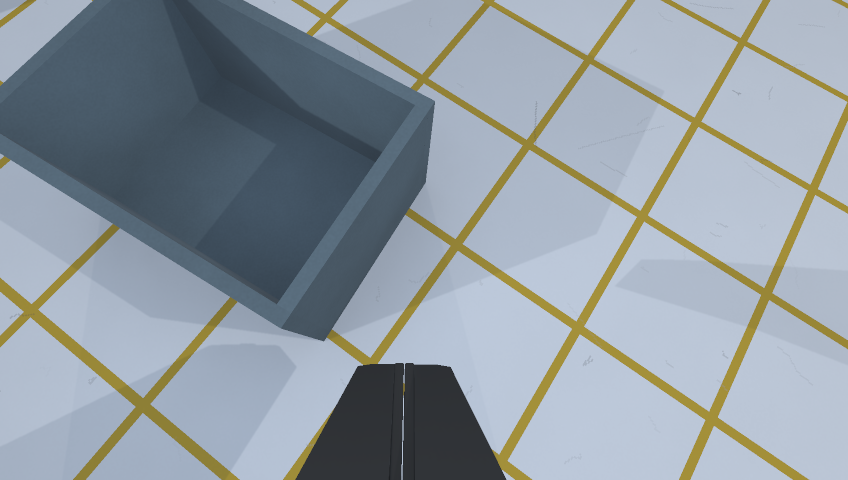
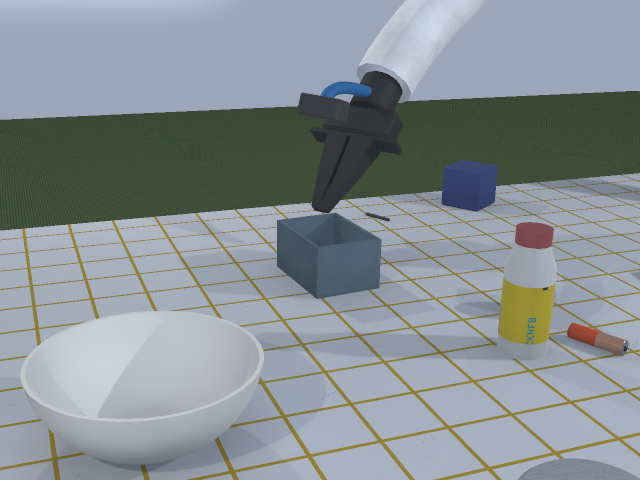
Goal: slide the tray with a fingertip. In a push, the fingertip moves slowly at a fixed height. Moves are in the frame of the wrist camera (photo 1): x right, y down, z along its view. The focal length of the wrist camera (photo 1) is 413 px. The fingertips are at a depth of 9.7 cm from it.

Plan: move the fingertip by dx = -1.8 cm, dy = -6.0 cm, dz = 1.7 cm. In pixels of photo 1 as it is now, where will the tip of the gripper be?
(342, 136)

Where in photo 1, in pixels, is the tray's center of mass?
(248, 167)

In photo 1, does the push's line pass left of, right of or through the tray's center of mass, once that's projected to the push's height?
Right of it

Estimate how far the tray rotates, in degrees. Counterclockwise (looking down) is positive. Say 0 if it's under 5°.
19
